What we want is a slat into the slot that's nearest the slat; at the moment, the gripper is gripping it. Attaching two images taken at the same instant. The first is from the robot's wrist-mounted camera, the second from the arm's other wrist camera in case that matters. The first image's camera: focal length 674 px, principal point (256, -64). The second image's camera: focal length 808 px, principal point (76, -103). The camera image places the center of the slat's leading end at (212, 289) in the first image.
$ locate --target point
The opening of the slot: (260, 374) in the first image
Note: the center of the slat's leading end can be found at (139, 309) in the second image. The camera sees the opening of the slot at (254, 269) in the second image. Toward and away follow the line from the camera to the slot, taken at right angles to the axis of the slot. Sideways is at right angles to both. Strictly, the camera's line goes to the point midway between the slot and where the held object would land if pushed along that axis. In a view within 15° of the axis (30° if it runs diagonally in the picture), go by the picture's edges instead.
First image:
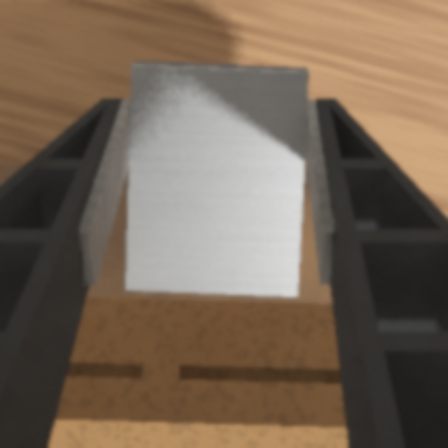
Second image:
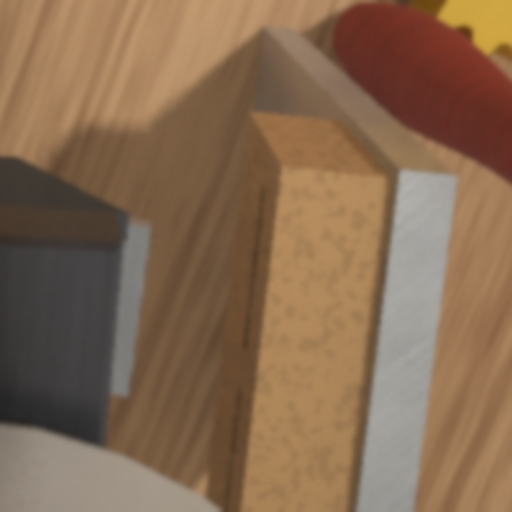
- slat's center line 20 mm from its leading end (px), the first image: (216, 181)
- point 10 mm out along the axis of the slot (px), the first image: (261, 329)
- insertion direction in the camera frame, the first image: [-0.02, 0.97, 0.25]
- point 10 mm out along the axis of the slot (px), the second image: (196, 263)
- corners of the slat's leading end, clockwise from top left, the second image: (151, 222), (129, 387), (127, 397), (150, 228)
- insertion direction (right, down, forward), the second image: [0.99, 0.10, -0.02]
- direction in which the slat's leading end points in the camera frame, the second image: [0.98, 0.13, -0.16]
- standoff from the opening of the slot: 19 mm
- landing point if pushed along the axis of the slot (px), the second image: (249, 321)
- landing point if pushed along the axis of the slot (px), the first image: (212, 376)
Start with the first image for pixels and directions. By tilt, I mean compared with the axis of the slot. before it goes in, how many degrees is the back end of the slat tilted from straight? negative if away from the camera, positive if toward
-8°
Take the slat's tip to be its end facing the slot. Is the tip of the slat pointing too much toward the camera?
Yes
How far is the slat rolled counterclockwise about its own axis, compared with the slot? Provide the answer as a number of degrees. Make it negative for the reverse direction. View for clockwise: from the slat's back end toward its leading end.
1
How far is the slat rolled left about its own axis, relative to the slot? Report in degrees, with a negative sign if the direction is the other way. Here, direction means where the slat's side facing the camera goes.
-1
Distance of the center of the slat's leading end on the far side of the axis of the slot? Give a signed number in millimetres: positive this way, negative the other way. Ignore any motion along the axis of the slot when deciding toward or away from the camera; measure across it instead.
0
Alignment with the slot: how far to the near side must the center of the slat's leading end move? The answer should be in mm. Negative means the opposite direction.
0
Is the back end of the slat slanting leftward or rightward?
It slants rightward.
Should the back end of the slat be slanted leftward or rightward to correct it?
It should be slanted leftward.
